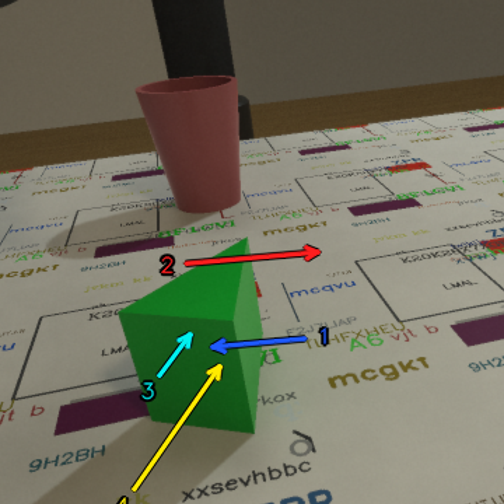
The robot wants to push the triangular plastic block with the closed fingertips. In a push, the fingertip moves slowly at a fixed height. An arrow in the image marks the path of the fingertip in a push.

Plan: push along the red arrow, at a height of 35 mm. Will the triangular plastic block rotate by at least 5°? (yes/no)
yes

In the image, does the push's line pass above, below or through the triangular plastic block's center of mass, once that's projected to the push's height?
Above it

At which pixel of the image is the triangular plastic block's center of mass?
[214, 341]

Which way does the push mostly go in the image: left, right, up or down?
right

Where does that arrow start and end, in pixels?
From [186, 263] to [317, 252]
